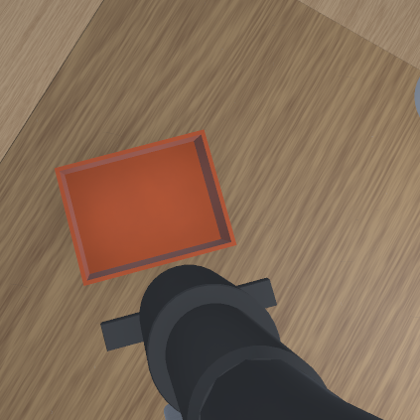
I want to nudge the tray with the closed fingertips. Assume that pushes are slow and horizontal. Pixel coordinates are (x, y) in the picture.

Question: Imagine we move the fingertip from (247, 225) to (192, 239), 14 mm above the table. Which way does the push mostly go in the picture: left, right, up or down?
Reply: left

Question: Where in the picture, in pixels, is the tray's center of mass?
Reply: (143, 206)

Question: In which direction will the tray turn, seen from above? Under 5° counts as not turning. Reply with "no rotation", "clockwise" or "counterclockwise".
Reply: clockwise
